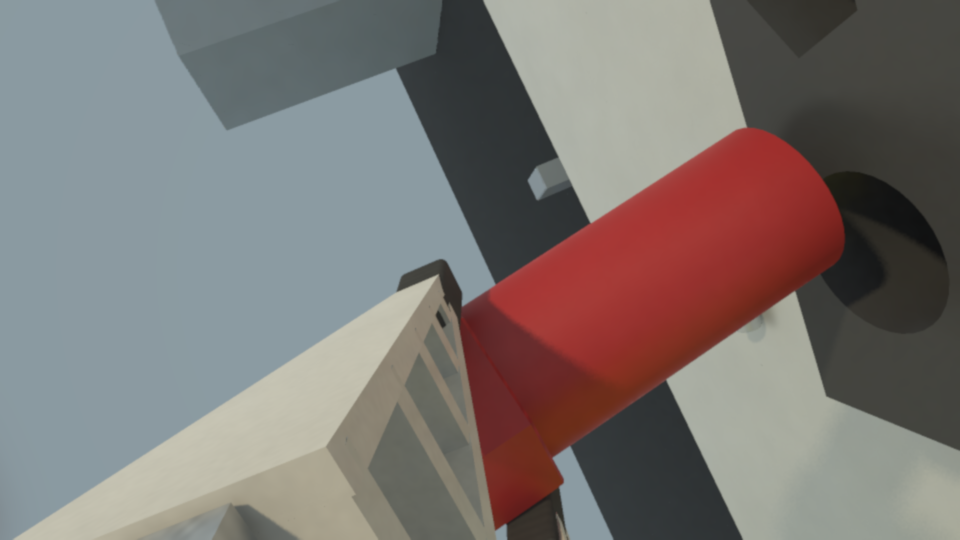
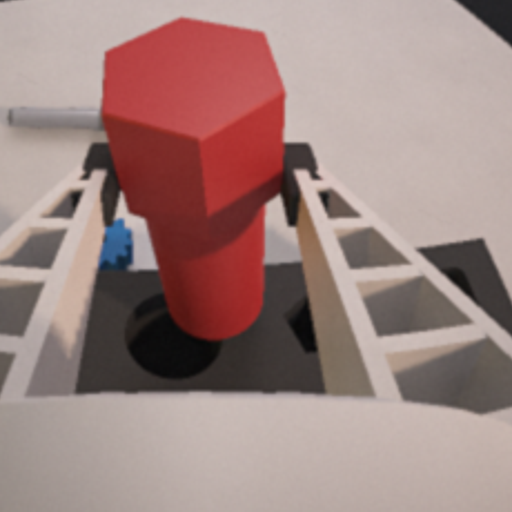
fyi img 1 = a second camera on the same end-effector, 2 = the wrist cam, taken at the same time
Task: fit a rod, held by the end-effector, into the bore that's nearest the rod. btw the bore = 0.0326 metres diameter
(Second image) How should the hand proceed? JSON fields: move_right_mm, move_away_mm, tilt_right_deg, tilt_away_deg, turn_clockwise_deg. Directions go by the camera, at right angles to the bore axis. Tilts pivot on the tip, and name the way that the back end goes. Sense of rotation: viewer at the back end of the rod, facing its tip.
{"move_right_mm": -10.7, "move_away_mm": -13.0, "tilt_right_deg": 10, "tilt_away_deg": 1, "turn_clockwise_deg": 0}
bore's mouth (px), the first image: [869, 253]
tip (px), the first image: [777, 199]
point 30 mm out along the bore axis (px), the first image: [734, 319]
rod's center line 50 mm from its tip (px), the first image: [564, 342]
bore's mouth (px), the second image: [173, 334]
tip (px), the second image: [215, 296]
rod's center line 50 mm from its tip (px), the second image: [204, 207]
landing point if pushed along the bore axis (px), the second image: [212, 307]
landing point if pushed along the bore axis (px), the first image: [813, 183]
